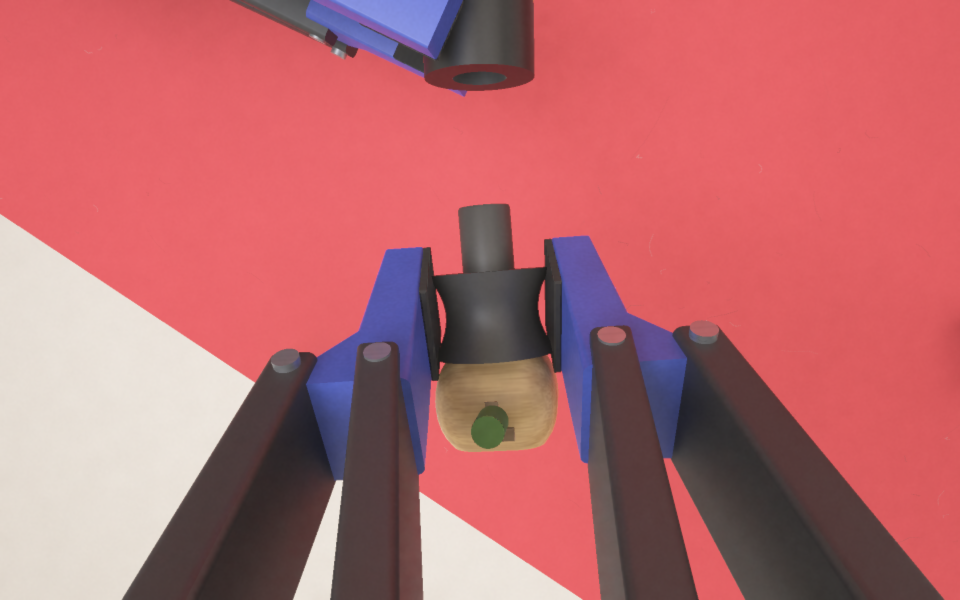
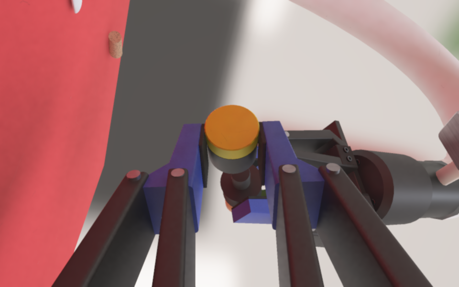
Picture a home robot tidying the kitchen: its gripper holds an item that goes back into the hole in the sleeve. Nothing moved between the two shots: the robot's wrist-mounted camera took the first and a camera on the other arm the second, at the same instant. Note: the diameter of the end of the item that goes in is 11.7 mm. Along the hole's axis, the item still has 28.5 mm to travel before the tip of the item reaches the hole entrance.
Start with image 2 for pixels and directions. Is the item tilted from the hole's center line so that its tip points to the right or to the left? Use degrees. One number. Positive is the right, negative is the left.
-3
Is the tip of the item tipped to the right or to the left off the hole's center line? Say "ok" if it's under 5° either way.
ok
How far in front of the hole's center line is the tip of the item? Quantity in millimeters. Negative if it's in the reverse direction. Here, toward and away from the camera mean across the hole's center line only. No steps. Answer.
-0.9
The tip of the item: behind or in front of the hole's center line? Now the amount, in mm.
behind, 0.9 mm
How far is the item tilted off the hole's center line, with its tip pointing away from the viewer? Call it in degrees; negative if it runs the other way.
-4
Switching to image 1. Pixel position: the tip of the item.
[483, 206]
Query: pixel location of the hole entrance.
[479, 78]
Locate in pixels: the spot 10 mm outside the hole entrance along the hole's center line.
[480, 124]
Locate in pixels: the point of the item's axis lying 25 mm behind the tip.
[492, 318]
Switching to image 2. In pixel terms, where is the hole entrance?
[232, 151]
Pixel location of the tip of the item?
[240, 173]
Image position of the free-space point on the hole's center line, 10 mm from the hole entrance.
[233, 160]
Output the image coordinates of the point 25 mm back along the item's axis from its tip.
[241, 186]
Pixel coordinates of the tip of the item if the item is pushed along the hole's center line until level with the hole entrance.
[240, 150]
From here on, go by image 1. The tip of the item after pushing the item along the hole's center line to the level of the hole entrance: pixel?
[480, 73]
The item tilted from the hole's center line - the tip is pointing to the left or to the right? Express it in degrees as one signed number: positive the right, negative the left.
-3
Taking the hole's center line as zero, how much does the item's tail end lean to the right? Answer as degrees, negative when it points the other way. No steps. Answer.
3
